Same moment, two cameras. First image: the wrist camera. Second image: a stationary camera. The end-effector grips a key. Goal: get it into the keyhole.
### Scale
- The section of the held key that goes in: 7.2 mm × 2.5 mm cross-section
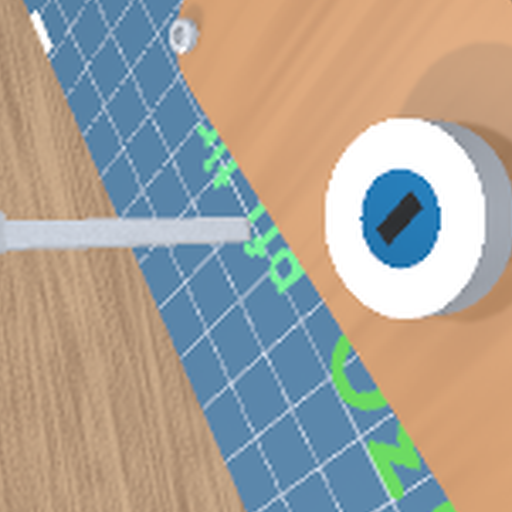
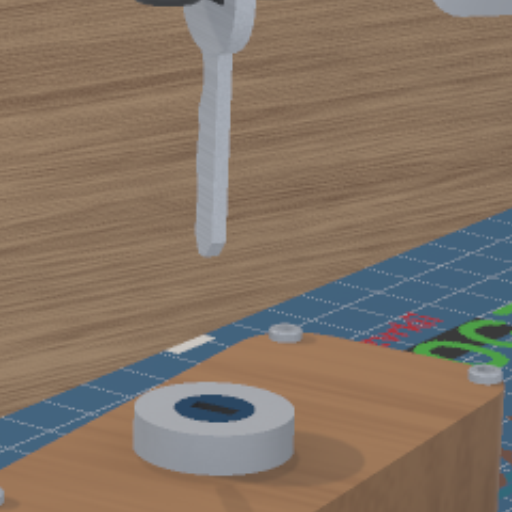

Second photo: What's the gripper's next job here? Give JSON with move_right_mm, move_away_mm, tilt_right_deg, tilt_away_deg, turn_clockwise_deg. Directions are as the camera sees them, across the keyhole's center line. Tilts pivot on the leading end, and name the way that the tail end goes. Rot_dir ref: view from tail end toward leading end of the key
{"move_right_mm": 1.9, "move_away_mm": -2.0, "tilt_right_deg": 0, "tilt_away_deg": 0, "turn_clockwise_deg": -36}
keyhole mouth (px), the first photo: (399, 218)
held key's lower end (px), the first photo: (244, 230)
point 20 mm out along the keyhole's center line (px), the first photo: (291, 220)
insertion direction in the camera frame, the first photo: [0.76, -0.01, 0.65]
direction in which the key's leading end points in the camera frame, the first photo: [0.76, -0.01, 0.65]
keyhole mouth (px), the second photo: (214, 408)
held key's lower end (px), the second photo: (208, 254)
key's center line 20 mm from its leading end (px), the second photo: (212, 134)
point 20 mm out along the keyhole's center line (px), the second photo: (218, 290)
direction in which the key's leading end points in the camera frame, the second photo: [-0.04, 0.97, 0.26]
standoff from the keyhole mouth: 25 mm
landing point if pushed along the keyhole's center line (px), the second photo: (203, 404)
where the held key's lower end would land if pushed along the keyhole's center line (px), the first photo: (384, 226)

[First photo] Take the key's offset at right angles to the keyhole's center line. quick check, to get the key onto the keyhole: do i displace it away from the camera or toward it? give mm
toward the camera, 3 mm

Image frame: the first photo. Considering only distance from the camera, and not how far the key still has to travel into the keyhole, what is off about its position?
It is too far from the camera
